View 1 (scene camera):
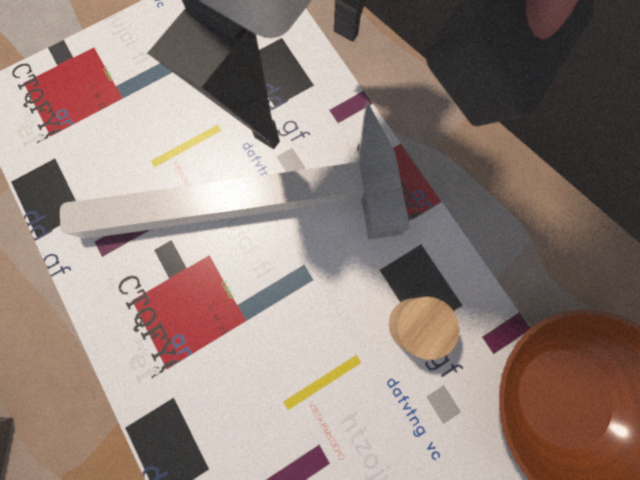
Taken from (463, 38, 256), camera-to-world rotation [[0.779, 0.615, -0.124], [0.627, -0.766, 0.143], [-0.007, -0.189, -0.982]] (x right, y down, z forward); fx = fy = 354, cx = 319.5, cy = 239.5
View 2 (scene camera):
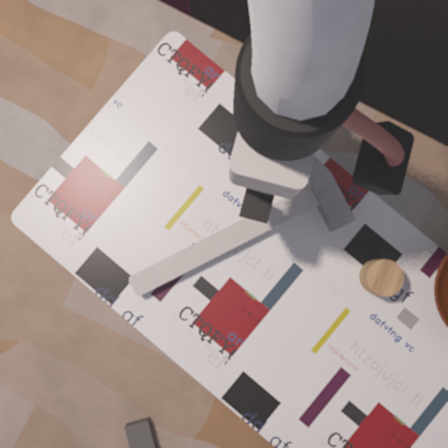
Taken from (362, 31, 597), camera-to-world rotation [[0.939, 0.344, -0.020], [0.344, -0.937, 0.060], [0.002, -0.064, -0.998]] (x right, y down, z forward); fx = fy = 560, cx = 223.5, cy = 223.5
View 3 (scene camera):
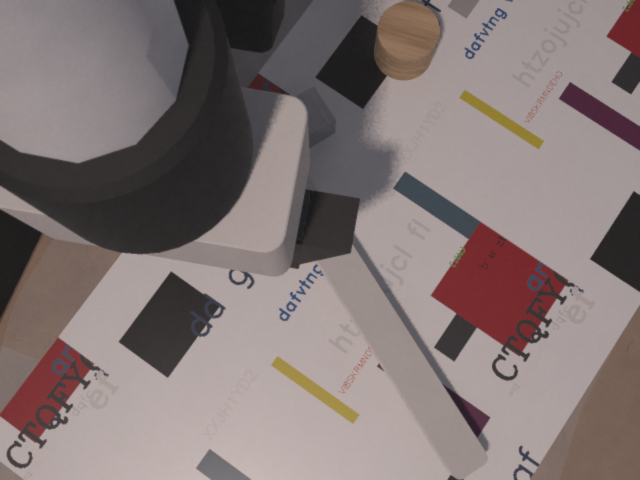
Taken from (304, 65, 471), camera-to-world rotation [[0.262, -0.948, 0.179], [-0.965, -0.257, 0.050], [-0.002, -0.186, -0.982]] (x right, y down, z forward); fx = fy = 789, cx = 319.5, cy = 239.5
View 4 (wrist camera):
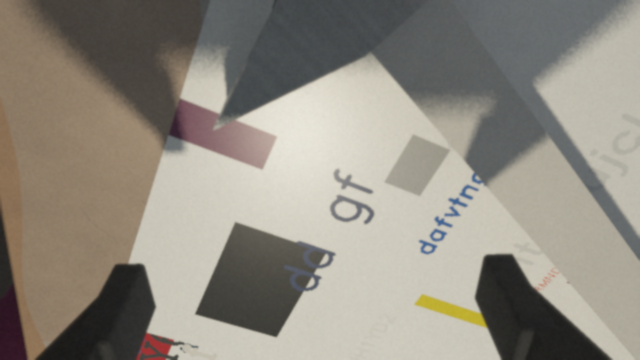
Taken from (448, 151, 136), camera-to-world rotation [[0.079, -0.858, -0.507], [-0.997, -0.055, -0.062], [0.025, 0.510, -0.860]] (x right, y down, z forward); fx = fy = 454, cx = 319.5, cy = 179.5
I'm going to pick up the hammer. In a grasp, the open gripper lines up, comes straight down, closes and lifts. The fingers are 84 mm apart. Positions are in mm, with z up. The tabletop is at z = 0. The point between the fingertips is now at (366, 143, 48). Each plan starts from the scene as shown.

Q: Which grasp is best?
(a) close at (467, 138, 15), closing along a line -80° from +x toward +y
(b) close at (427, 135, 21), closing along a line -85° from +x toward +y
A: (b)

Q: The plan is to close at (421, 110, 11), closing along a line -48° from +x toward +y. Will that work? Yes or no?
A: Yes
